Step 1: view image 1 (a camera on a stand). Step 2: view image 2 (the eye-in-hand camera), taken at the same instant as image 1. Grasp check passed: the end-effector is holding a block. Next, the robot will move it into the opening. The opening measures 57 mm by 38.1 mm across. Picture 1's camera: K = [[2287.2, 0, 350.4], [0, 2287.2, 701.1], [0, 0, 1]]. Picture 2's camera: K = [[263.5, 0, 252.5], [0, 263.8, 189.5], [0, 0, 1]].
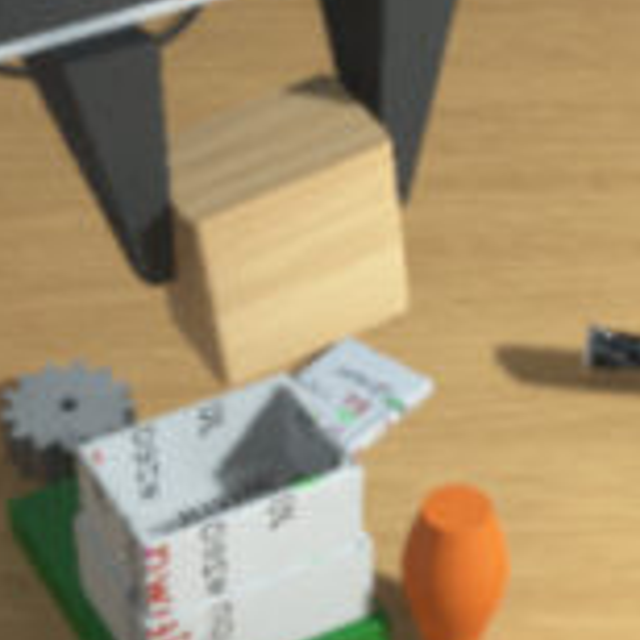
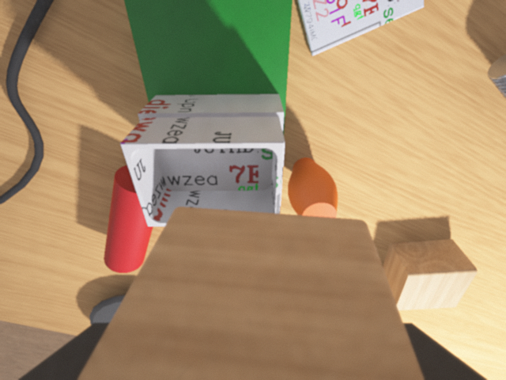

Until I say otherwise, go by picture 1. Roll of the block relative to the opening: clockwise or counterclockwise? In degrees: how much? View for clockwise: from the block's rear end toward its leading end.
1° clockwise
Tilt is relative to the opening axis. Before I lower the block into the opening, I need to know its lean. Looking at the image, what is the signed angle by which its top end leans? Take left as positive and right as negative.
6°
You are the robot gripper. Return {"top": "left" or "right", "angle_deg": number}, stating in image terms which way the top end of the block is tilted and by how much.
{"top": "left", "angle_deg": 6}
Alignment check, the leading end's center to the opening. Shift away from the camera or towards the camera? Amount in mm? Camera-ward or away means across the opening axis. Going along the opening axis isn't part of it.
11.8 mm towards
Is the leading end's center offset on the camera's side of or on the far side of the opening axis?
far side
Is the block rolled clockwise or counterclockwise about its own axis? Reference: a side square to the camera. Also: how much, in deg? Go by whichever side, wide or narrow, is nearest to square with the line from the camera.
21° counterclockwise
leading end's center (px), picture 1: [288, 311]
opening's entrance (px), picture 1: [218, 456]
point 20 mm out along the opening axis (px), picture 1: [214, 398]
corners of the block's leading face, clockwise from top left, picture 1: [167, 315], [349, 236], [412, 307], [224, 390]
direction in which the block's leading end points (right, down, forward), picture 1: [0.11, 0.63, 0.77]
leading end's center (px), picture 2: [265, 255]
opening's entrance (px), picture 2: [208, 189]
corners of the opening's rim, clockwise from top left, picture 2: [127, 149], [278, 147], [274, 222], [151, 223]
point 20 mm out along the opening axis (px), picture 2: [200, 222]
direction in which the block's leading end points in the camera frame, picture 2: [0.11, -0.56, 0.82]
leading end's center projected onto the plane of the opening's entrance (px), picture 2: [262, 184]
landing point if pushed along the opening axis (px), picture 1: [291, 423]
